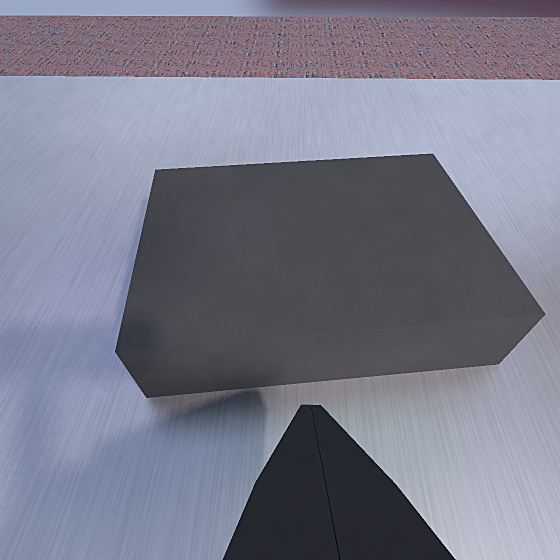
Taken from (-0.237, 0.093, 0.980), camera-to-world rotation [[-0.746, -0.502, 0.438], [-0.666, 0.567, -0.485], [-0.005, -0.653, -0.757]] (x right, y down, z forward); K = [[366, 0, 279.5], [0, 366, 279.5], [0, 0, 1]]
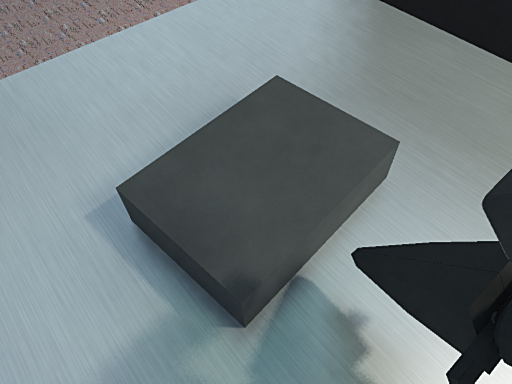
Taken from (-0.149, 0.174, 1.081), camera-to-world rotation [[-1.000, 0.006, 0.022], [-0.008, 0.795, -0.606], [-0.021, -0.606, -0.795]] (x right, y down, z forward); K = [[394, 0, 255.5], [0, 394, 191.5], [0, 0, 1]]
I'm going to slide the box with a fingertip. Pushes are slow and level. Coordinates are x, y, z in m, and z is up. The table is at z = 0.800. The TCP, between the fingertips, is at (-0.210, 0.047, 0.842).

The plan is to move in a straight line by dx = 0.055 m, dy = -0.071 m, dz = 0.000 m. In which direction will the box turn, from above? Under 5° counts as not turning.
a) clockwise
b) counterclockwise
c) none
c
